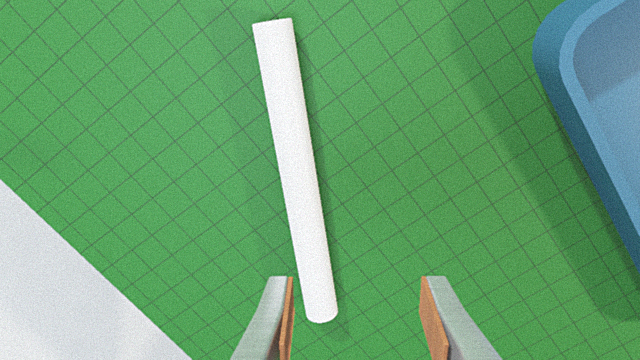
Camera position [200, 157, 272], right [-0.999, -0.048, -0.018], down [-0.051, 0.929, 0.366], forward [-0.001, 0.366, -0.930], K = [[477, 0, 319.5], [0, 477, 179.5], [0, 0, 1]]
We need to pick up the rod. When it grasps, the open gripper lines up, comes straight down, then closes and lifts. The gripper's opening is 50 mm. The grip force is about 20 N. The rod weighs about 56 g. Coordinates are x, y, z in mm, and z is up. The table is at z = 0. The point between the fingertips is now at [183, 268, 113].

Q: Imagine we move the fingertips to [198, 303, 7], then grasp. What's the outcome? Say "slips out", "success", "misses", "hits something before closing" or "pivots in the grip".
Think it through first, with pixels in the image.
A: Open fingertips: [280, 240] and [359, 240]
Their height above the table: 7 mm
Way in: clear.
The fingers overlap it by 14 mm from their tips.
Width at the pads: 23 mm
Once gripped, the pads press on it head-on.
Weight: about 56 g
Center of mass: [300, 183], 40 mm horizontally from the middle of where it's gripped
The pads can hold that.
Answer: success

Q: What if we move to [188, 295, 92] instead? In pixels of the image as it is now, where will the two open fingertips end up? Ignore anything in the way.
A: [283, 316] and [393, 316]

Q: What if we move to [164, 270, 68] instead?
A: [337, 246] and [441, 245]

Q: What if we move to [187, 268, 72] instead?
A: [291, 244] and [396, 243]

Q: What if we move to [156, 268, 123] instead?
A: [362, 314] and [496, 314]
